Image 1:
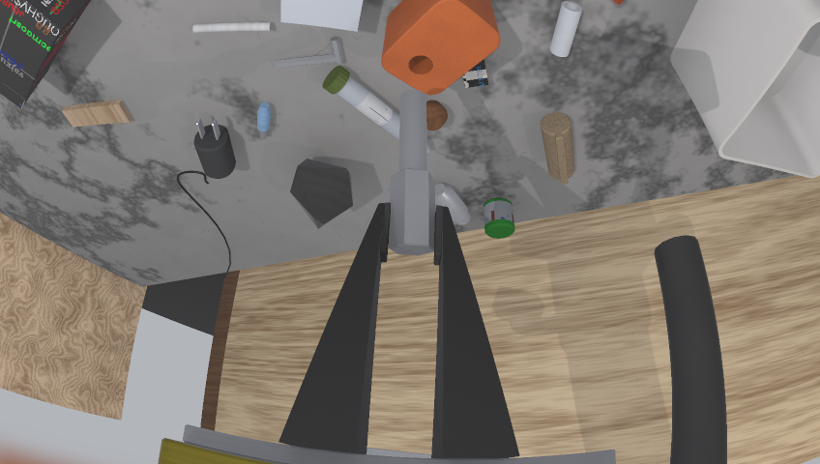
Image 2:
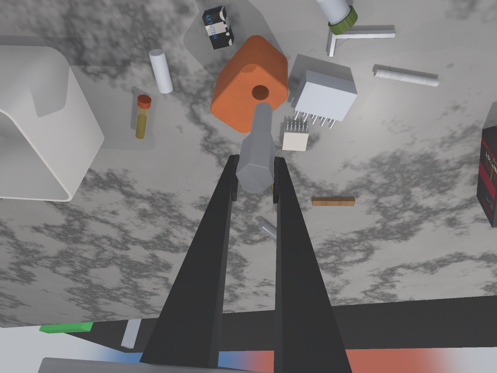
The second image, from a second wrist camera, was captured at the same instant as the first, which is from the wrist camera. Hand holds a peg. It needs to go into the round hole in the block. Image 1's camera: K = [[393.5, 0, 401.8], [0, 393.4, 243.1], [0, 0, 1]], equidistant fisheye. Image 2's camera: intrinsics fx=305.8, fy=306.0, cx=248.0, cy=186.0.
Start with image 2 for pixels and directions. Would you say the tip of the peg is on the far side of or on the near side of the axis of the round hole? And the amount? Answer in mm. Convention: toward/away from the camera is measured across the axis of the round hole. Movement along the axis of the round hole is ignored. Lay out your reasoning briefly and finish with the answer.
Image 2: tip at (263, 110), round hole at (260, 92)
Image 1: tip at (413, 97), round hole at (420, 65)
Let g be the gap along the axis, d the offset away from image 2's camera, and s the offset to the right in image 2
s ≈ 3.0 mm
In image 2 it looks 10.8 mm out along the axis: 0.56 g + 0.83 d - 0.01 s = 10.8
In image 1 it looks 14.8 mm out along the axis: 0.61 g - 0.79 d - 0.03 s = 14.8
Solving: g = 22.0 mm, d = -1.8 mm
So: 1.8 mm to the near side

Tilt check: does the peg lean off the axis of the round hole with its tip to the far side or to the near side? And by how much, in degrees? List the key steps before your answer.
Tip at (263, 110)
50 mm back along its center line: (258, 154)
If it were straight, that would be at (259, 168)
The difference has a component of 13.0 px to the near side
At about 1.33 px/mm, that's 13.0 / 1.33 = 9.8 mm
Its back end leans asin(9.8 / 50) = 11° that way, so its tip points to the far side
So: 11 deg to the far side

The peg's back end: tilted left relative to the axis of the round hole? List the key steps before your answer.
Tip at (263, 110)
50 mm back along its center line: (258, 154)
If it were straight, that would be at (259, 168)
The difference has a component of 2.9 px left
At about 1.92 px/mm, that's 2.9 / 1.92 = 1.5 mm
Its back end leans asin(1.5 / 50) = 2° that way, so its tip points right
So: yes
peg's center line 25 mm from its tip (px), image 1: (413, 144)
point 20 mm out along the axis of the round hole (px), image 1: (420, 91)
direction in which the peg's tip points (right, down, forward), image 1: [0.02, -0.96, 0.26]
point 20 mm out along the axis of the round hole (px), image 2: (258, 110)
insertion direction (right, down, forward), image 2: [0.07, -0.77, 0.63]
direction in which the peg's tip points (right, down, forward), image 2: [0.09, -0.63, 0.77]
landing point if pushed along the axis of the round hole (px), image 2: (264, 90)
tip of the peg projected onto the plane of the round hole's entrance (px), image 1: (414, 67)
